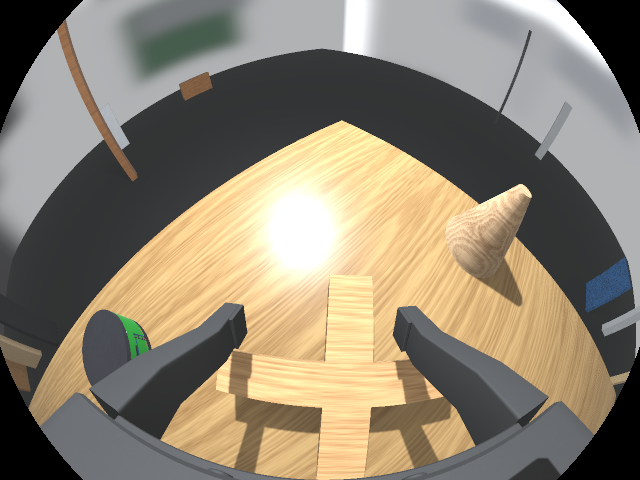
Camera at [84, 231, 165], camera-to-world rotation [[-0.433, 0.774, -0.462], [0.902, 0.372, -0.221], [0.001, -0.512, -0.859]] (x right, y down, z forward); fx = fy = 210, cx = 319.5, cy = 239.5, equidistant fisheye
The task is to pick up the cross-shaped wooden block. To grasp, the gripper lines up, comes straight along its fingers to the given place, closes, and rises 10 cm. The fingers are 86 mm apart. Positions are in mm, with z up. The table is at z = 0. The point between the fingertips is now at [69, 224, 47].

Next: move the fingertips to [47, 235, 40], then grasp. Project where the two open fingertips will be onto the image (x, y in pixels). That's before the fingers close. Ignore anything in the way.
[281, 299] and [416, 298]

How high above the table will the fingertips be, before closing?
40 mm

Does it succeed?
No

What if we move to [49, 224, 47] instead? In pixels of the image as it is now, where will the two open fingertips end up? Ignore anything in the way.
[263, 290] and [404, 290]

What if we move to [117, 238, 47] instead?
[228, 399] and [385, 406]

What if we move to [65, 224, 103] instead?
[201, 280] and [447, 284]
